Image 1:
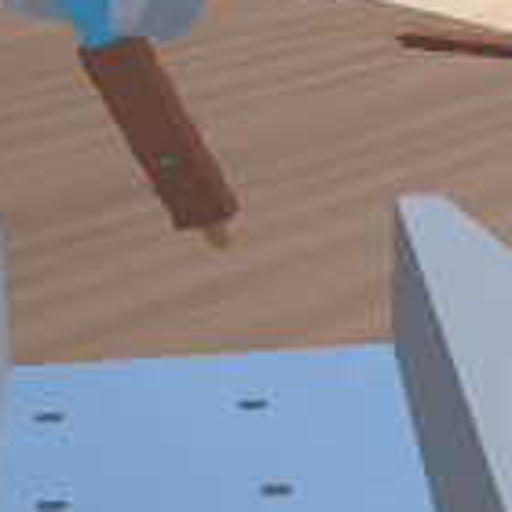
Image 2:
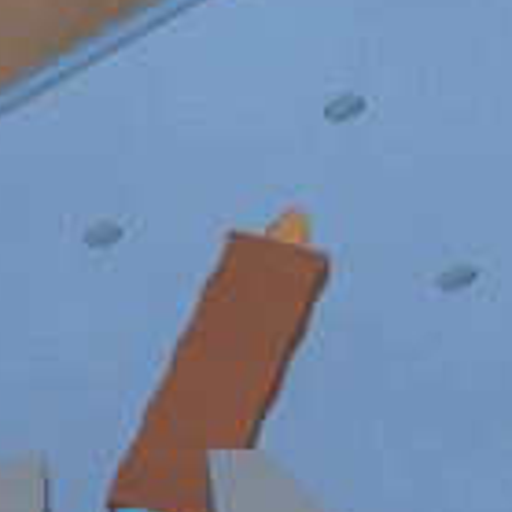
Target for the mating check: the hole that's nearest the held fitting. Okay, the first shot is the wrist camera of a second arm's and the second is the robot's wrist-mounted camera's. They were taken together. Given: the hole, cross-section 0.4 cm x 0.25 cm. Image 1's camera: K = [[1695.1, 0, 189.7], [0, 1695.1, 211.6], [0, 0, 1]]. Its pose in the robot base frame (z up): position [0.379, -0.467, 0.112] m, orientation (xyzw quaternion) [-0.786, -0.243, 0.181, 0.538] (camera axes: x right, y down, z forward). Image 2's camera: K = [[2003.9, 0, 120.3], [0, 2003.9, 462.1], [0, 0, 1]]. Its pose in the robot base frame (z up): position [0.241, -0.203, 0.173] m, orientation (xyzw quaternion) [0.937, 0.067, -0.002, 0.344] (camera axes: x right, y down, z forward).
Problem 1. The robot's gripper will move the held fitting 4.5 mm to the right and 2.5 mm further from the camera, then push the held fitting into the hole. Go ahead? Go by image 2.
Not yet. Swing the held fitting's back end 21.1° to the right and 15.9° nearer to the camera, pivoting on its tip. Turn it 31.9° anticlockwise, as seen from its back end. Then make that move, and push it straight in.
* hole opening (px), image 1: [251, 404]
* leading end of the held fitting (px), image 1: [224, 245]
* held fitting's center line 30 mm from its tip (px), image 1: [117, 57]
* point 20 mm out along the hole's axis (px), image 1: [250, 267]
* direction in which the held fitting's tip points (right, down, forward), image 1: [0.45, 0.79, 0.41]
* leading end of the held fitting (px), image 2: [298, 213]
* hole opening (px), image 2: [344, 107]
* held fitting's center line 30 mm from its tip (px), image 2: [171, 494]
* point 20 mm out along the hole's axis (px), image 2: [352, 225]
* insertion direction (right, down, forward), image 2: [0.05, -0.64, 0.76]
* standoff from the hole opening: 21.5 mm
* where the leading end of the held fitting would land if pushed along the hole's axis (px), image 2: [294, 87]
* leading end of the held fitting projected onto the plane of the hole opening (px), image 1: [226, 391]

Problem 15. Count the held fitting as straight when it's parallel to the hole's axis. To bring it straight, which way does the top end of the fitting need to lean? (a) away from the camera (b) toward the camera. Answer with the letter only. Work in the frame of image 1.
a

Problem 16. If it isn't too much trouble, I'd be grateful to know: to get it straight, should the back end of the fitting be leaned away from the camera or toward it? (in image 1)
Away

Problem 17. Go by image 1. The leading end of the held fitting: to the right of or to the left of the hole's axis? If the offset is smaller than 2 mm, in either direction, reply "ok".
left
